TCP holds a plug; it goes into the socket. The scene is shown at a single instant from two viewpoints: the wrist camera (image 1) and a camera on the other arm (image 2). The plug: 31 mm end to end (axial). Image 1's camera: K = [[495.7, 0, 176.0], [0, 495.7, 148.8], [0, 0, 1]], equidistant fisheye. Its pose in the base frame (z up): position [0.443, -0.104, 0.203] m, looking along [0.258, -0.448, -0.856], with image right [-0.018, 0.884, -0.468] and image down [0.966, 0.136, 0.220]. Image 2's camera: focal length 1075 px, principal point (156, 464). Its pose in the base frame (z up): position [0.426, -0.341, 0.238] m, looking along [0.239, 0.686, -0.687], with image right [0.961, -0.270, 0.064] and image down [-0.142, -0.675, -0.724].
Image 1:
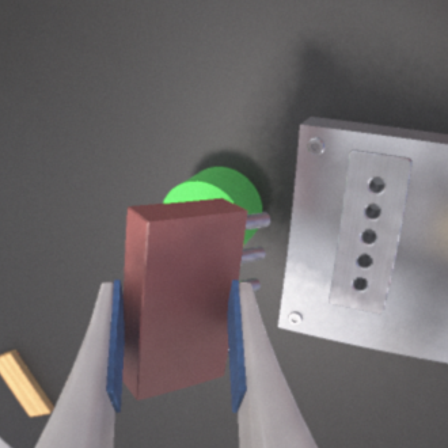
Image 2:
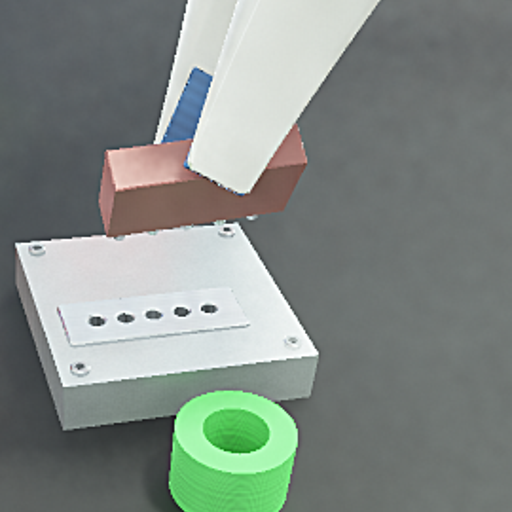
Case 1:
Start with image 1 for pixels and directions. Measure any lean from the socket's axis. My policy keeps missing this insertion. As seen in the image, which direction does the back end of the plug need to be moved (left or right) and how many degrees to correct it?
Right, 32.9 degrees

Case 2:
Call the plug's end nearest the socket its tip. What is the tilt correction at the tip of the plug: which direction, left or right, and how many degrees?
Left, 32.9°
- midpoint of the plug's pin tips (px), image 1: (255, 284)
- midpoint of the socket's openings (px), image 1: (368, 237)
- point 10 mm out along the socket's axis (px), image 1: (364, 251)
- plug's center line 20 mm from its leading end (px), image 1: (180, 300)
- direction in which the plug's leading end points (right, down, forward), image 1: [0.87, -0.03, 0.50]
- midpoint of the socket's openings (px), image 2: (153, 313)
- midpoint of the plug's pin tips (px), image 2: (185, 224)
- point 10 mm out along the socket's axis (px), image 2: (155, 282)
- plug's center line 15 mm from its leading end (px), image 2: (195, 193)
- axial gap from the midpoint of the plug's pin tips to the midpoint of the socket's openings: 41 mm
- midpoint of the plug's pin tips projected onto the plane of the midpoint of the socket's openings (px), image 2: (172, 361)
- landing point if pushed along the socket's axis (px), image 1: (300, 223)

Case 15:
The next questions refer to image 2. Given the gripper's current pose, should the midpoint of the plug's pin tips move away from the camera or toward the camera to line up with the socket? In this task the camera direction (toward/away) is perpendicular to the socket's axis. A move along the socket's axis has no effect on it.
away
